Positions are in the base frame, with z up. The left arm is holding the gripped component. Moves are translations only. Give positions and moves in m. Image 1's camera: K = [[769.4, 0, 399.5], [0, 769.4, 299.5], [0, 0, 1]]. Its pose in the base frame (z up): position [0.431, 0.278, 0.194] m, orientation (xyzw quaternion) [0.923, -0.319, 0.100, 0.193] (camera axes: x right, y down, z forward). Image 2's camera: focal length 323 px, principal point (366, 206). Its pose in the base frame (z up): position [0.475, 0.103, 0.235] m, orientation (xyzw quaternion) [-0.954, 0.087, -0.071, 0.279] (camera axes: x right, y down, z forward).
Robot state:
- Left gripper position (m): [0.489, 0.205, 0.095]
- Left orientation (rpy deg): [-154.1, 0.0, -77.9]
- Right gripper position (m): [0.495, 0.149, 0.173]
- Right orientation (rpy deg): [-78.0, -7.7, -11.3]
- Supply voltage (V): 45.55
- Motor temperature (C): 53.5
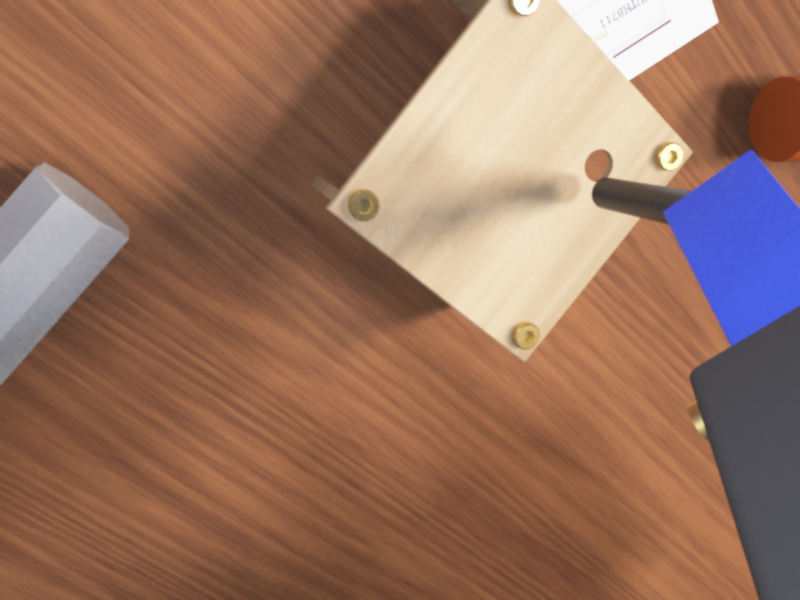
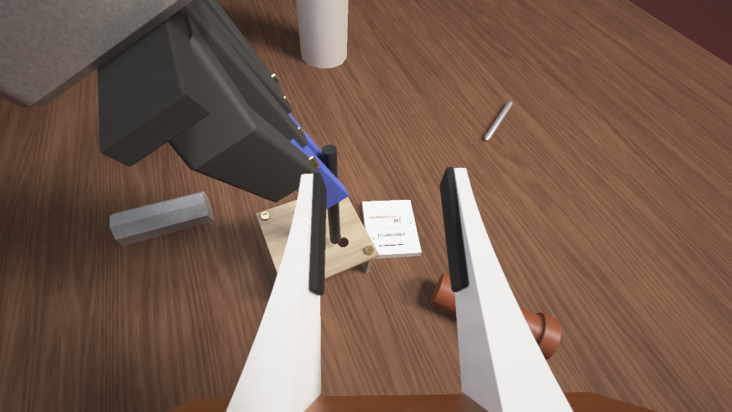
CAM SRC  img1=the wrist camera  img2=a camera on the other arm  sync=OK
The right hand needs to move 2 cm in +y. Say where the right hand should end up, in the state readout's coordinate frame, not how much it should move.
[0.495, 0.169, 0.173]
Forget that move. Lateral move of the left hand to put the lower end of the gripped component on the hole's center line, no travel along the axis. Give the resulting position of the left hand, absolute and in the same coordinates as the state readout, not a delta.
[0.495, 0.207, 0.095]
